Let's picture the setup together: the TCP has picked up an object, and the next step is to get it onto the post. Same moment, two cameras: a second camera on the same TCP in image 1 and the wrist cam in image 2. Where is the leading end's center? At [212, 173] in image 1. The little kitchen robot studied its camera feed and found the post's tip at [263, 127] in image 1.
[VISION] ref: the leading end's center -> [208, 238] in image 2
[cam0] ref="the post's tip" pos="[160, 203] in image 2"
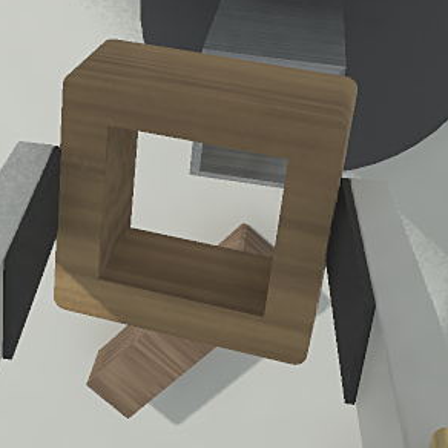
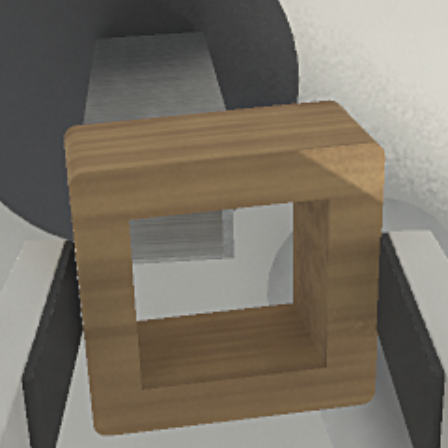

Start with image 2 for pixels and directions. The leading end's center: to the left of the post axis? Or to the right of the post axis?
right

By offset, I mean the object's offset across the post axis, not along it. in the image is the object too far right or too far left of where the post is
too far right
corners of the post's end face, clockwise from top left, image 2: [93, 149], [220, 141], [223, 254], [103, 261]
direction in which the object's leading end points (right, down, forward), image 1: [0.30, -0.38, 0.88]
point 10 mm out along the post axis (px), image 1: [259, 150]
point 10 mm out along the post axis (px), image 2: [162, 229]
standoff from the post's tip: 17.7 mm
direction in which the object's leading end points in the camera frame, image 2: [-0.10, -0.38, 0.92]

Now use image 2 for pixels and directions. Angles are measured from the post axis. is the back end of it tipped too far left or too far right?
right

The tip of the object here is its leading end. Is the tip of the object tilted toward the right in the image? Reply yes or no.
no

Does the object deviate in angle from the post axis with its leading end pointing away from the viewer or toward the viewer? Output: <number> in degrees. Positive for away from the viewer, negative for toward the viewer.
-0.8

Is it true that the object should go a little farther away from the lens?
Yes

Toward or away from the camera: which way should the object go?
Away from the camera
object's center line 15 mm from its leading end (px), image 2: [228, 287]
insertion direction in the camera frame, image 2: [0.00, -0.38, 0.92]
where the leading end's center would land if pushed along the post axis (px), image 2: [200, 191]
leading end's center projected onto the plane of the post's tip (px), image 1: [223, 131]
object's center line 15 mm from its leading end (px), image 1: [191, 214]
